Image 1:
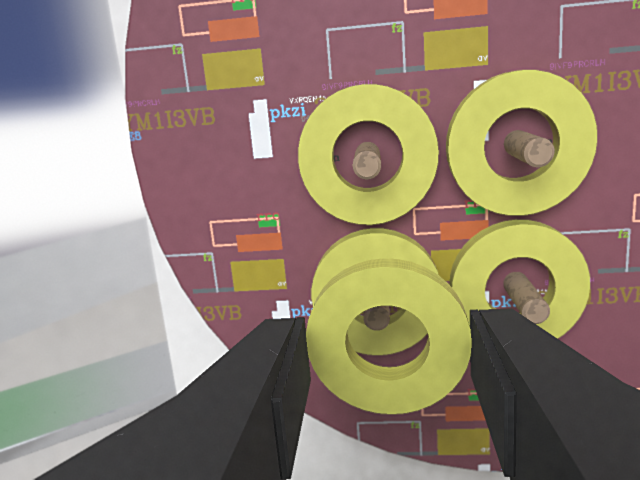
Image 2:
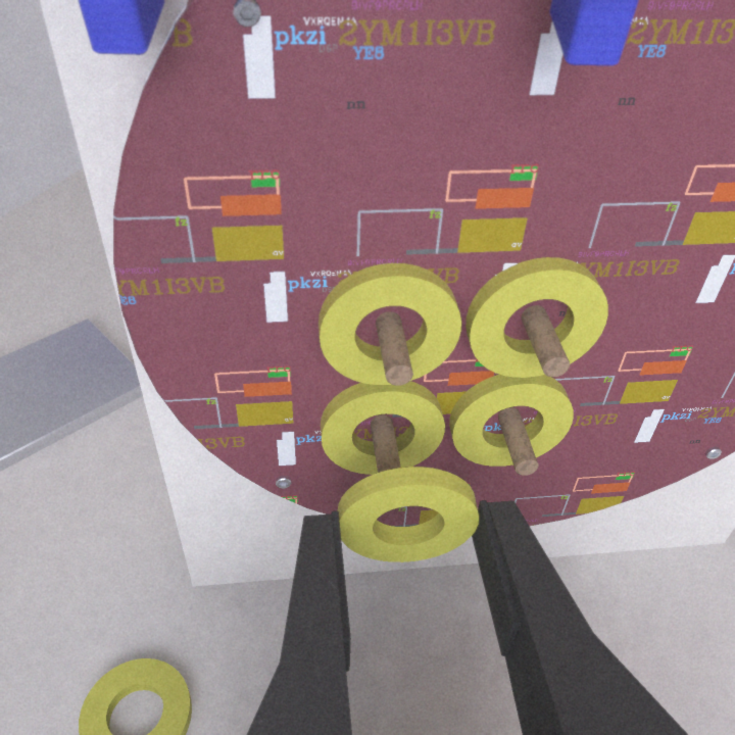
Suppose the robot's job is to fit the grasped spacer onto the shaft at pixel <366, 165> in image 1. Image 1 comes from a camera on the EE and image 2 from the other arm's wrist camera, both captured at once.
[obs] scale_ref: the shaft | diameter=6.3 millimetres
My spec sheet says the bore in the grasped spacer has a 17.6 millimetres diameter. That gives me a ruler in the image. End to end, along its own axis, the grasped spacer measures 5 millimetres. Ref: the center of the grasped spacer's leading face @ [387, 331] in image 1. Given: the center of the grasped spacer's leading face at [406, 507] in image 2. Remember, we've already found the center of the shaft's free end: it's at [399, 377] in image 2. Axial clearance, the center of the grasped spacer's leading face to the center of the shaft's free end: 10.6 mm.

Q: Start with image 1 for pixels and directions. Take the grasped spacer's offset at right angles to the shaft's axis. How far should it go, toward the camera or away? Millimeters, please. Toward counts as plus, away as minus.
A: +35.0 mm
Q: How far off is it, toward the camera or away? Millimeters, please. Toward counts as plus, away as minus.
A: -35.0 mm
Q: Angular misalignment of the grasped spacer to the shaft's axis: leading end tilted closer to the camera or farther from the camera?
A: Closer
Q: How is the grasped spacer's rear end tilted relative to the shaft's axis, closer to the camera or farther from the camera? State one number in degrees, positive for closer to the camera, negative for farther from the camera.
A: -2
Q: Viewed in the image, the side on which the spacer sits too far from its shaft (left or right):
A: Right
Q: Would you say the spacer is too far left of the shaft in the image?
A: No
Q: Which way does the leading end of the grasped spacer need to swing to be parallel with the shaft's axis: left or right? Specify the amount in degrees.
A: Left, 3°
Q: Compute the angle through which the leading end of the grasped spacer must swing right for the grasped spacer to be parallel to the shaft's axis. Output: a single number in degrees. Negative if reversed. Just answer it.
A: -3
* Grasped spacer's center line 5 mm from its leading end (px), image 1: [387, 343]
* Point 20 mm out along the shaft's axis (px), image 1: [365, 181]
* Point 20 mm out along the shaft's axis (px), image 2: [413, 445]
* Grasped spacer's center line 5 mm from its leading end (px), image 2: [408, 525]
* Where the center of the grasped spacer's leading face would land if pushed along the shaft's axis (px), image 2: [400, 473]
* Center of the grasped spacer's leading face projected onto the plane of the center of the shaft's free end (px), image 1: [386, 312]
